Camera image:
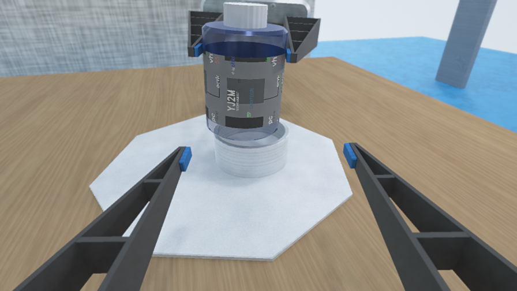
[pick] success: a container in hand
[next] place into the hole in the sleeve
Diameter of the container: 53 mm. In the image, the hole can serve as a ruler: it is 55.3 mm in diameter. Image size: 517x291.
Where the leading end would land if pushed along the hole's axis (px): (243, 139)
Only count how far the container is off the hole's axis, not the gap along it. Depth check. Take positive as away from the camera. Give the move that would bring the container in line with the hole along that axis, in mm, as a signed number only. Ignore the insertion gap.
+16.7
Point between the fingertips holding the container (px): (242, 55)
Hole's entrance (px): (251, 129)
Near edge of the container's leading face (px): (242, 141)
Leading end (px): (242, 124)
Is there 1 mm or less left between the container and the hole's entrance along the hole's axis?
No
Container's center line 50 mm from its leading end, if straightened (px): (240, 55)
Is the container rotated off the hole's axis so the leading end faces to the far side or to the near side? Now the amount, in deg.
0 degrees
